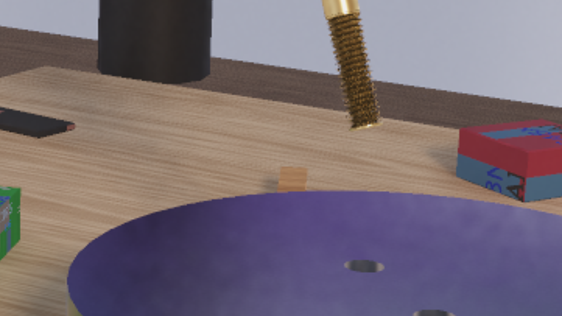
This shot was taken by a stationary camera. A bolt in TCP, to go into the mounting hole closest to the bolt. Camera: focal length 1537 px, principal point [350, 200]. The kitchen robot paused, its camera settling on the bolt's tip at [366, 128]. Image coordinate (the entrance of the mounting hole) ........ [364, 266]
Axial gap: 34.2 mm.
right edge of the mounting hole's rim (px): [384, 267]
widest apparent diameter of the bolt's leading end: 35 px
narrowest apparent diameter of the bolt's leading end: 1 px
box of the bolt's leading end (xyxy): [349, 124, 383, 131]
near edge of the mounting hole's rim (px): [364, 272]
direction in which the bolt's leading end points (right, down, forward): [0.20, 0.98, 0.02]
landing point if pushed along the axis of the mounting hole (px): [356, 277]
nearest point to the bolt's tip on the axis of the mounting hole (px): [374, 120]

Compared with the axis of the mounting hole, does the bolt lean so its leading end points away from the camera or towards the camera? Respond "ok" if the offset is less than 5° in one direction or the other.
towards

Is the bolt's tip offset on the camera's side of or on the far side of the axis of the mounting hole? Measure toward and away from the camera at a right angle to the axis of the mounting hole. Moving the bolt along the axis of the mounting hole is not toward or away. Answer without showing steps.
camera's side

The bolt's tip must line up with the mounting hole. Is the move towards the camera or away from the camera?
away

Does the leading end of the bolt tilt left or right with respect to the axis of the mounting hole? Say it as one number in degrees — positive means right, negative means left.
15.7

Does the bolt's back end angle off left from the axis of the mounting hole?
yes
